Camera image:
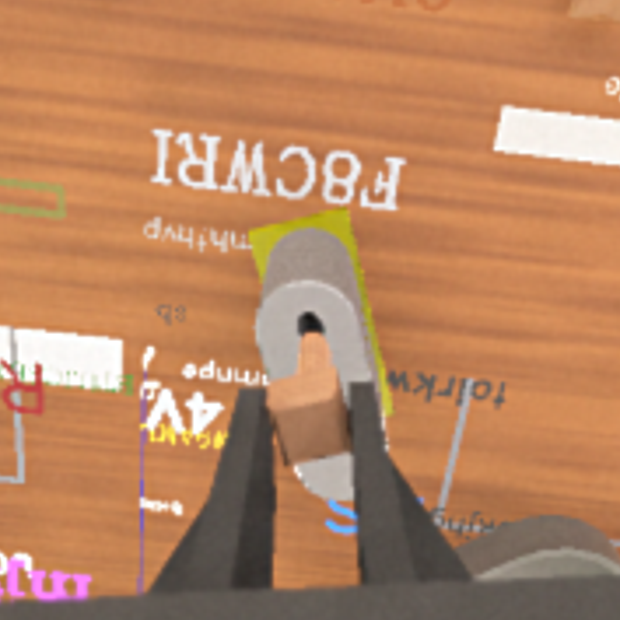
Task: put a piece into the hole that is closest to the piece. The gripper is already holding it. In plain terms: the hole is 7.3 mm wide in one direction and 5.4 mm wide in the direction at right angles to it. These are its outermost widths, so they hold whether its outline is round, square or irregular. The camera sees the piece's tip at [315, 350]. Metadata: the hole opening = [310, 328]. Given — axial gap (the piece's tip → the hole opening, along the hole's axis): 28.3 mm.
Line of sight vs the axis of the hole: 22°
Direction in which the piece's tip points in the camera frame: [0.04, -0.42, 0.91]
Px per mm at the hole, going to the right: 4.8
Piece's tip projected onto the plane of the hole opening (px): [316, 295]
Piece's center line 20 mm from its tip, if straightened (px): [313, 403]
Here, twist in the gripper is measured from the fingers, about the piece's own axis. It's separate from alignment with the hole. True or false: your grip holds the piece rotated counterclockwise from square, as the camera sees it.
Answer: True
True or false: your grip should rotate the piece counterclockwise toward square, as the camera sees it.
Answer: False
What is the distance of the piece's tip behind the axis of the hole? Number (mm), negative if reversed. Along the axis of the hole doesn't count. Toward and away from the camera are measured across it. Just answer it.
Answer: -7.2
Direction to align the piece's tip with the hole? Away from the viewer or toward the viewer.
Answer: Away
